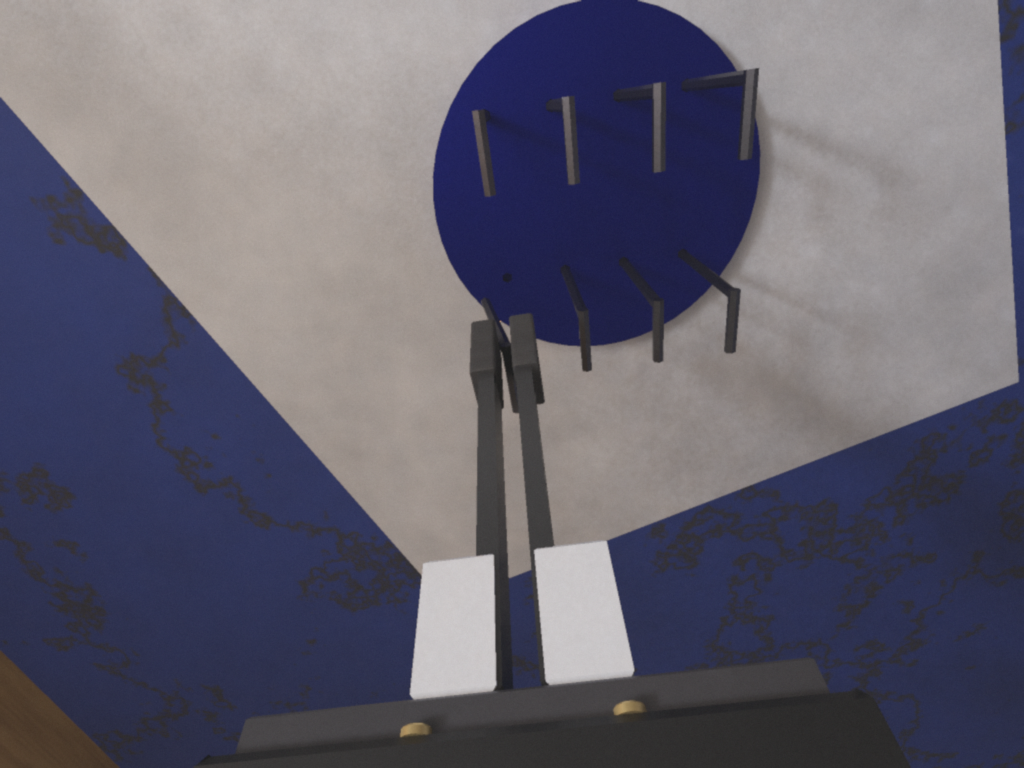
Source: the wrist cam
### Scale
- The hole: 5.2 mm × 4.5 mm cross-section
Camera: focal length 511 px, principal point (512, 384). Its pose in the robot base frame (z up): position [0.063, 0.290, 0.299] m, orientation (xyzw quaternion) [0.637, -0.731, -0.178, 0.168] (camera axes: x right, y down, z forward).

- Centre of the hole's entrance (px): (507, 277)
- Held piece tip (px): (485, 301)
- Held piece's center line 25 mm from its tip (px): (492, 316)
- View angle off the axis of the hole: 17°
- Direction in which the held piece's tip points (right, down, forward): [-0.16, -0.39, 0.91]
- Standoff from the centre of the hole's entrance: 19.6 mm
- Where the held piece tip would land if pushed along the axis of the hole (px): (486, 288)
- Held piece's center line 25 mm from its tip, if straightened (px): (483, 321)
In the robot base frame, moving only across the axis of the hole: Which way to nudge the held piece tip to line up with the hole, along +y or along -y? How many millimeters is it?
10.9 mm -y
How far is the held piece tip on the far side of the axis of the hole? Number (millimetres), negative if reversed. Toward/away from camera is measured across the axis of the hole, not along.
5.7
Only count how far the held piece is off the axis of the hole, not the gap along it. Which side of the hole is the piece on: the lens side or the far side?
the far side
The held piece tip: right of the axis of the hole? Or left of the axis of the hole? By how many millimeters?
10.1 mm left
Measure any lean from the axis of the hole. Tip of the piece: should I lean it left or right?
Right.
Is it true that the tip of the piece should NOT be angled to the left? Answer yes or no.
yes
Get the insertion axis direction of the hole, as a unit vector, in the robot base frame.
[0.00, 0.00, -1.00]
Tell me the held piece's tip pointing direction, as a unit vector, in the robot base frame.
[-0.06, 0.15, -0.99]
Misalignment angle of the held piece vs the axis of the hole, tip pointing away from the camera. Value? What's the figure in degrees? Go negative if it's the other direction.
5
